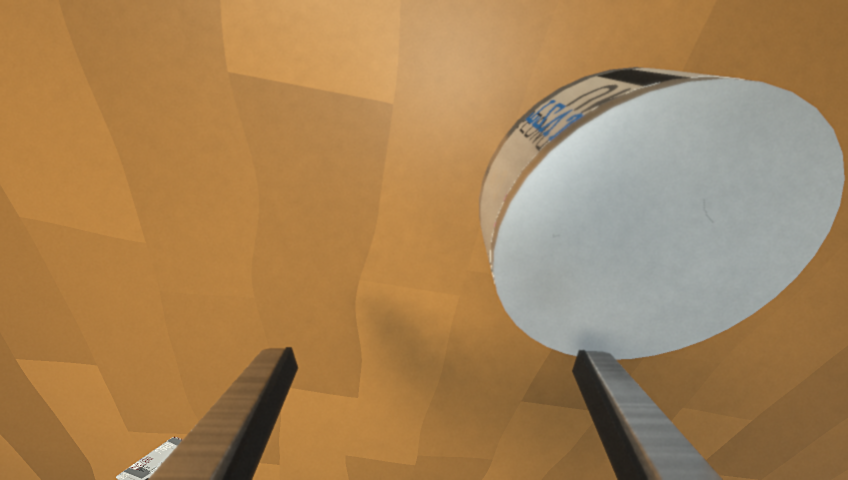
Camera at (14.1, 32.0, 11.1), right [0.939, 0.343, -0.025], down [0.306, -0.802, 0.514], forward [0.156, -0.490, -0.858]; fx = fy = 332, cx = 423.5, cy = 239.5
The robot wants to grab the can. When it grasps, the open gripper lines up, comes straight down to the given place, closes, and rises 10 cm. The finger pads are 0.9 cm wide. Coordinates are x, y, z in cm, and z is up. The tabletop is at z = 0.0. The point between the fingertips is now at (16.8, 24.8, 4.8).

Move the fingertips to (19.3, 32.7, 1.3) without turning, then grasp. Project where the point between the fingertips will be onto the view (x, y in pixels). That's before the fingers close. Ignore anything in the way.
(625, 90)

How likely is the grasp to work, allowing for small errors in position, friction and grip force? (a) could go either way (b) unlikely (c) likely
b

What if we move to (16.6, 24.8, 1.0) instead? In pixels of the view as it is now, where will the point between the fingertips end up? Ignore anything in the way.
(428, 275)

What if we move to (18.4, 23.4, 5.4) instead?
(464, 417)

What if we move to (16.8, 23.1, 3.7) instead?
(414, 364)
